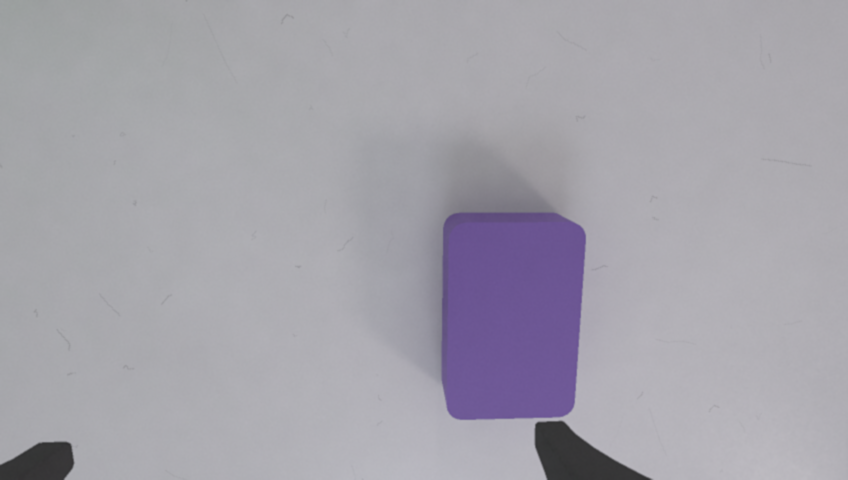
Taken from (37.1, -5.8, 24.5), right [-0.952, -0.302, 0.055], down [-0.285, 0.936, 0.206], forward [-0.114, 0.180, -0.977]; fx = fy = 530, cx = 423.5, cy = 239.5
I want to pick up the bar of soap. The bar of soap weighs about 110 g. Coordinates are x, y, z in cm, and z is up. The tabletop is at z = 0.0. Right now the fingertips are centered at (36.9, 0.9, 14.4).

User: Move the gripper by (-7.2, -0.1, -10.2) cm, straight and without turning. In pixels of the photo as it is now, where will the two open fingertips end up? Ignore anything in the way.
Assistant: (403, 342) and (632, 334)

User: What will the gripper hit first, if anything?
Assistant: Nothing
